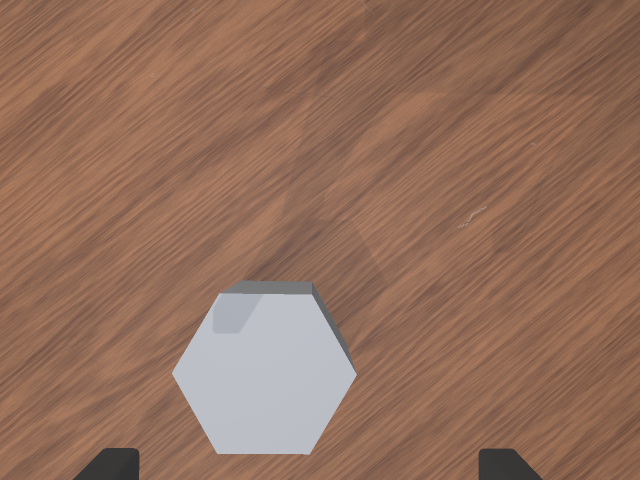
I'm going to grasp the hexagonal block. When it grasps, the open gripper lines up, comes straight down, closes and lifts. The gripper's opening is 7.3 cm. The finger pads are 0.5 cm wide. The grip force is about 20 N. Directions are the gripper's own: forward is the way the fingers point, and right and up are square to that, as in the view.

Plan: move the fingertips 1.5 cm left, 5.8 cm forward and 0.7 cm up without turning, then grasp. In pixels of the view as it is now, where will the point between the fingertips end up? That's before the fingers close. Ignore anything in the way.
(267, 361)

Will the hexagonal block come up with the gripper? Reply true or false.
true

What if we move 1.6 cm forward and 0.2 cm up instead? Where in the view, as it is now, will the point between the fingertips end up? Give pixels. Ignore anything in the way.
(310, 426)
